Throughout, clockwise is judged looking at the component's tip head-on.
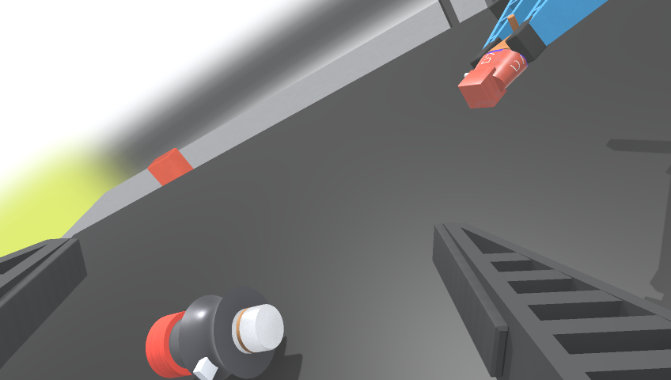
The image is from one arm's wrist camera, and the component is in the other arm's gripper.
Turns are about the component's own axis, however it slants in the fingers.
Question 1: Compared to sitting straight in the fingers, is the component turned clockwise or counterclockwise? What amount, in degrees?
17 degrees clockwise
